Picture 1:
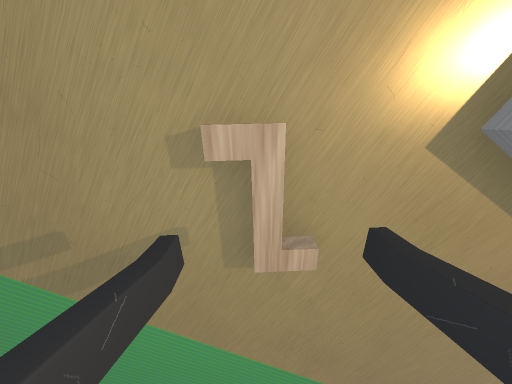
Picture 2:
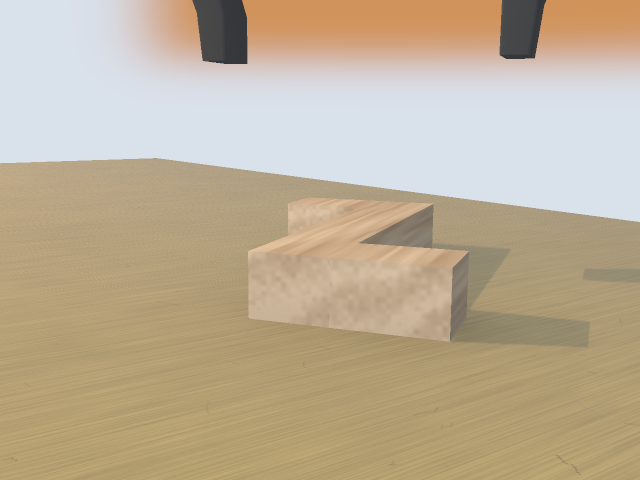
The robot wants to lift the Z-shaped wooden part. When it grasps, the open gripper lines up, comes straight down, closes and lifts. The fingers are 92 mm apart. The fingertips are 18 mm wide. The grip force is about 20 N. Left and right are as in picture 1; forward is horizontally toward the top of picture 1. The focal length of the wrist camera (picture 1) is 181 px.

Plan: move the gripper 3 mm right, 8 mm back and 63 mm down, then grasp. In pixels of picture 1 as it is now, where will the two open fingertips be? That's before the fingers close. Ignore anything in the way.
(213, 207) and (322, 204)

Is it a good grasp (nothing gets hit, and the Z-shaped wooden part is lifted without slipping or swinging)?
Yes
